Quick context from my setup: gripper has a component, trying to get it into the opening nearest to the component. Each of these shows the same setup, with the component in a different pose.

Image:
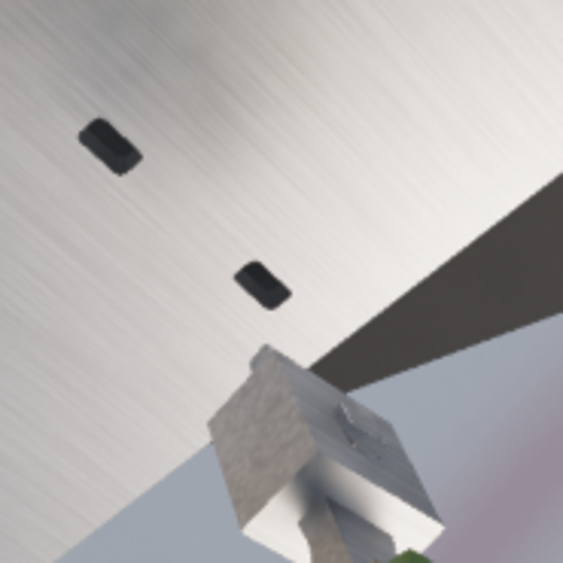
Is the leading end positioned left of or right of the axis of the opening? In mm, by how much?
0.7 mm right

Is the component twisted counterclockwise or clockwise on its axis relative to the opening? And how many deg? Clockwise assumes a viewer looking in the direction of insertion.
6 degrees counterclockwise

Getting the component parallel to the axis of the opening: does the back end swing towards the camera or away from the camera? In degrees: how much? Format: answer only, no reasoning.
1 degree away

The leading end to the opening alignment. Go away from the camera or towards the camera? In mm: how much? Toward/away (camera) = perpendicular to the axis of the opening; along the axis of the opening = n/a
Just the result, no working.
2.4 mm away
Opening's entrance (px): [262, 285]
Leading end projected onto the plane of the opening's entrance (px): [266, 270]

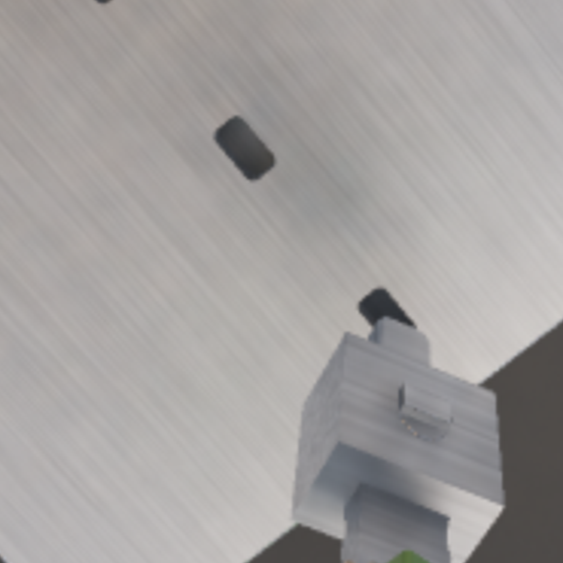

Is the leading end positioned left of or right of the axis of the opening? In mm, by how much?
1.3 mm right

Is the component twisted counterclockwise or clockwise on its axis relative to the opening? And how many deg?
25 degrees counterclockwise

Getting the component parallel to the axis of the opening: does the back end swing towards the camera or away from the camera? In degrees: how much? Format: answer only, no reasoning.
19 degrees towards

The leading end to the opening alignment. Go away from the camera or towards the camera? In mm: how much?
1.1 mm away
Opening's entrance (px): [387, 318]
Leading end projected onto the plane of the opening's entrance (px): [397, 309]
